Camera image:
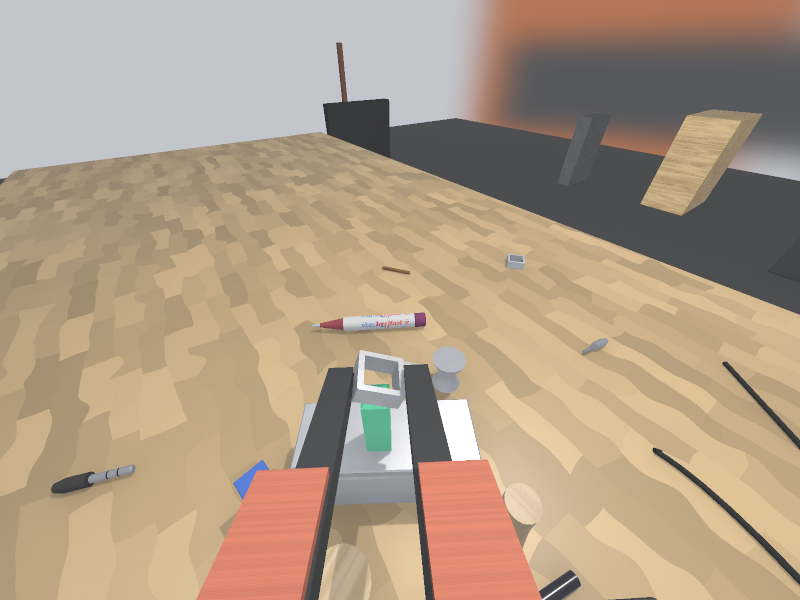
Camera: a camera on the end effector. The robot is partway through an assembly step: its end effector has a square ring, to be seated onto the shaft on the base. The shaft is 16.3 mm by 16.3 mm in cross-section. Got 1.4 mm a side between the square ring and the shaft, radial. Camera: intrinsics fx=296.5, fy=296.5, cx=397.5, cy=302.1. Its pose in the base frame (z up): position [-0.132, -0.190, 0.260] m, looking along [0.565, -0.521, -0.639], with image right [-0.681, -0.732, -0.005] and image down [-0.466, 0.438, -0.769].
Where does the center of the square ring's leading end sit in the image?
(375, 385)

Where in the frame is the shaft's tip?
(375, 394)

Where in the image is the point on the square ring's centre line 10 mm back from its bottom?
(381, 373)

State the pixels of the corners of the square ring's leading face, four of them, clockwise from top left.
(354, 362), (396, 370), (399, 409), (351, 402)

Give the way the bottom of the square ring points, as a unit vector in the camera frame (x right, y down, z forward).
[-0.33, 0.76, 0.57]

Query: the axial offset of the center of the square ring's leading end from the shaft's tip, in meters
0.0096 m

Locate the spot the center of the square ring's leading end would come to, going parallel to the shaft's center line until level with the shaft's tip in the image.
(376, 395)

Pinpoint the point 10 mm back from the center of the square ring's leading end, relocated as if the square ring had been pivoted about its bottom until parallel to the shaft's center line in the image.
(374, 374)

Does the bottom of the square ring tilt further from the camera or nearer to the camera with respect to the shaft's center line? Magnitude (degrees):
0°

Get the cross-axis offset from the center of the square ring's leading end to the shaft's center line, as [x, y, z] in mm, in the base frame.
[1.0, 0.2, 0.0]

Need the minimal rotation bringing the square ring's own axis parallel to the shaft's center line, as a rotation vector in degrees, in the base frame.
[-16, 11, 0]

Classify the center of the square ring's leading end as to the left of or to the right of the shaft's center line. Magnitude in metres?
Right, 0.0007 m

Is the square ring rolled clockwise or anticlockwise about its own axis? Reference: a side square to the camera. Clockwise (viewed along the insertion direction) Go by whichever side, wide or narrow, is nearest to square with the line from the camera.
Anticlockwise

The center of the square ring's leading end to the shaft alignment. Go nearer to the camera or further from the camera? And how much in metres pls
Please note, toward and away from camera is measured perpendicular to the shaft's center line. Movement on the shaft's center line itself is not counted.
Further, 0.0007 m

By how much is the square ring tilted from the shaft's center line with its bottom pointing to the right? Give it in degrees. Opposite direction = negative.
-20

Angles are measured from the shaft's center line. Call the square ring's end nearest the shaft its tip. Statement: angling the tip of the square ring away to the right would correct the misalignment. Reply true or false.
true

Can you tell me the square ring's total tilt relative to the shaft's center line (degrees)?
20°
